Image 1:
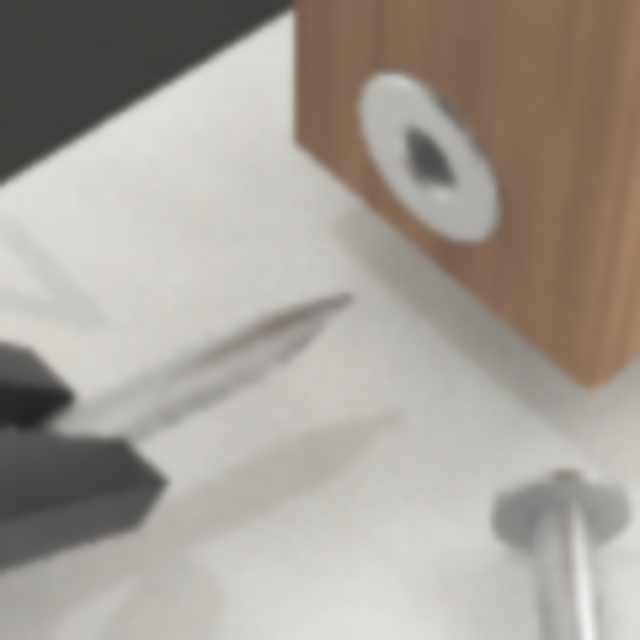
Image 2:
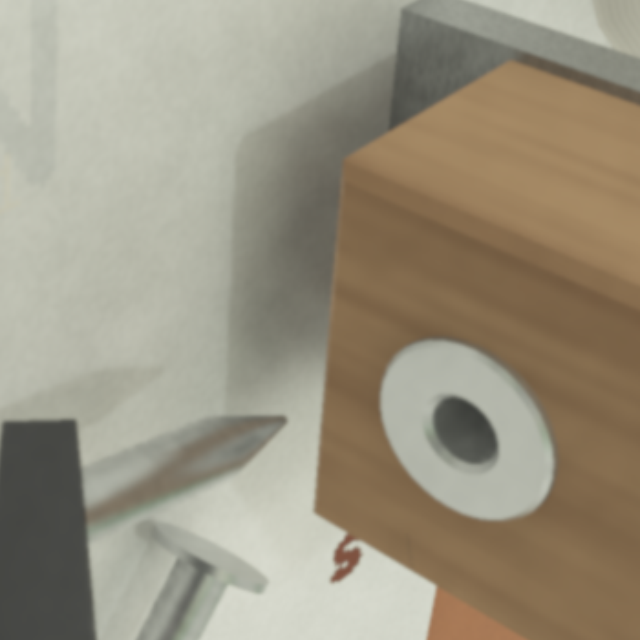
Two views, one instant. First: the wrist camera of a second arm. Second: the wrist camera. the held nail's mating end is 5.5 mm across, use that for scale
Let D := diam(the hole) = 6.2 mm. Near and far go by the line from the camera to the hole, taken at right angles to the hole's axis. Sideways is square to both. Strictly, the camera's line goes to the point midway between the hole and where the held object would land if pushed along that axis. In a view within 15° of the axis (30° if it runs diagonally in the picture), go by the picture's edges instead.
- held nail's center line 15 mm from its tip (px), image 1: (200, 375)
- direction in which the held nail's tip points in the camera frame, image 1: [0.86, -0.45, 0.24]
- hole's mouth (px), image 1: (425, 161)
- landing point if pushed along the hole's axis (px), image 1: (420, 246)
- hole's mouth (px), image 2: (460, 434)
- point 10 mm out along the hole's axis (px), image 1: (336, 225)
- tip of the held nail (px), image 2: (284, 419)
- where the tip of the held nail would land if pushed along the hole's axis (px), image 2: (345, 376)
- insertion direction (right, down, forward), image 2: [0.72, -0.43, 0.55]
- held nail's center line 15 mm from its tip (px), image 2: (155, 474)
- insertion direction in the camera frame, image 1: [0.75, -0.55, 0.37]
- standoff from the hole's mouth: 8.1 mm
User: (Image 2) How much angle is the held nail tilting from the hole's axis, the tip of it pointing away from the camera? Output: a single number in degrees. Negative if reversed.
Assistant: 8
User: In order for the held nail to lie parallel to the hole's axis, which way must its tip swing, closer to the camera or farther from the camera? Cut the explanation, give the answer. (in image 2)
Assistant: closer
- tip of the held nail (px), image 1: (351, 297)
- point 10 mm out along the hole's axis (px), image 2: (384, 494)
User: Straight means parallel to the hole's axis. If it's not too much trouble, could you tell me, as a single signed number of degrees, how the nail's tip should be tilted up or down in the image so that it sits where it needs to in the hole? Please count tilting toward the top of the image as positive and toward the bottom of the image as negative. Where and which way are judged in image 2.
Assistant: +8°
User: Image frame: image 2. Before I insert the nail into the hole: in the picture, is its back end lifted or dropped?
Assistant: Lifted
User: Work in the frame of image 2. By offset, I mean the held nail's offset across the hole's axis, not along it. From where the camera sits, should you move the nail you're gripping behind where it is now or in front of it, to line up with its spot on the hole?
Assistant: In front
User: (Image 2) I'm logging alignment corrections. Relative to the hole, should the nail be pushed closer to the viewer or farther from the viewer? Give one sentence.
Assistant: It should be pushed closer to the viewer.
